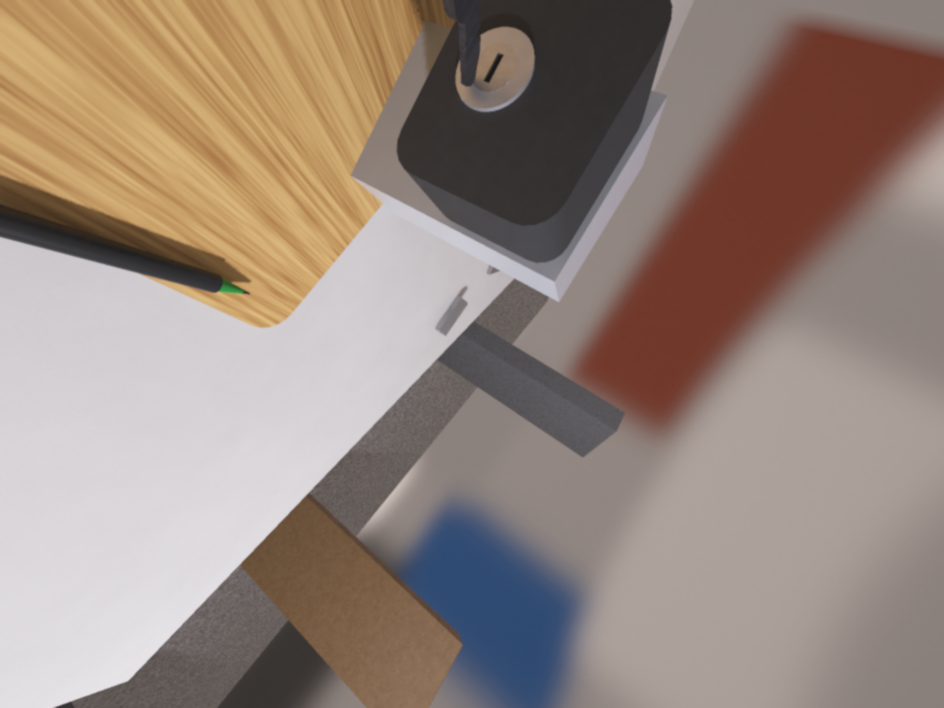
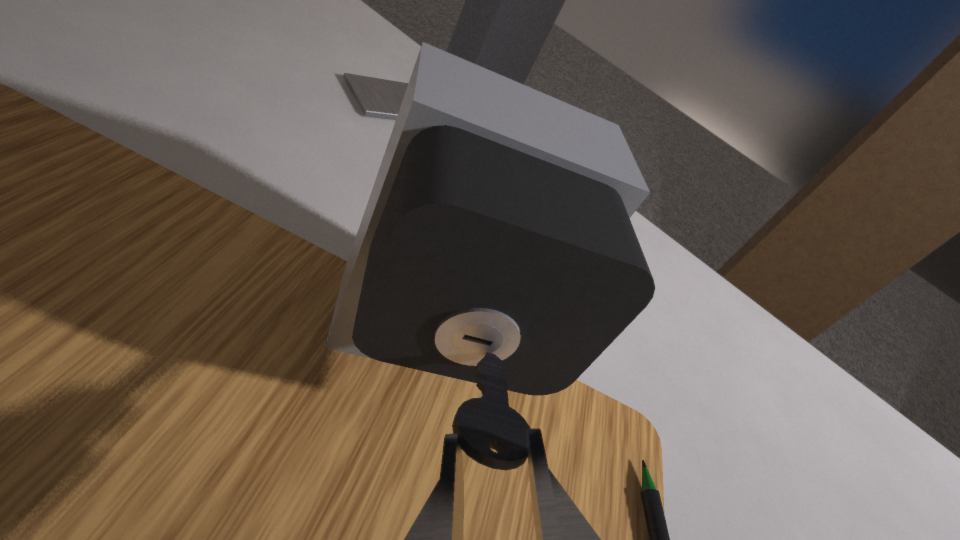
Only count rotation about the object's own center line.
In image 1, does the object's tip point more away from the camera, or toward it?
away

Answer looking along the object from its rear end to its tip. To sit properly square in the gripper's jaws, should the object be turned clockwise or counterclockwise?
counterclockwise

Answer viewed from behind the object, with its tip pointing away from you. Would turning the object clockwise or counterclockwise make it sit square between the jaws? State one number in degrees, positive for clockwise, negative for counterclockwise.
-24

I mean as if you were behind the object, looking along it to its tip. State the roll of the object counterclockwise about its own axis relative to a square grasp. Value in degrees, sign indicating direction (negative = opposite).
-24
